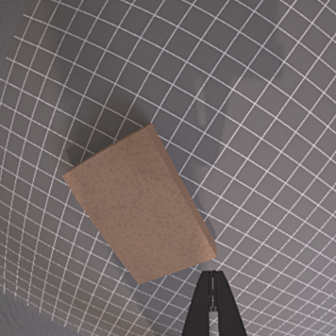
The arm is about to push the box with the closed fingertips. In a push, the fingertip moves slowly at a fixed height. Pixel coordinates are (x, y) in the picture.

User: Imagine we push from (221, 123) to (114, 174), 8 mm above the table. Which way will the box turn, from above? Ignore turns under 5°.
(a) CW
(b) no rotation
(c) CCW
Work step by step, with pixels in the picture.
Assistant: In the picture, it goes mostly left.
The center of mass is at (142, 212).
The push's line passes above the center of mass.
Pushing left, above the center of mass, turns it counterclockwise.
Answer: c
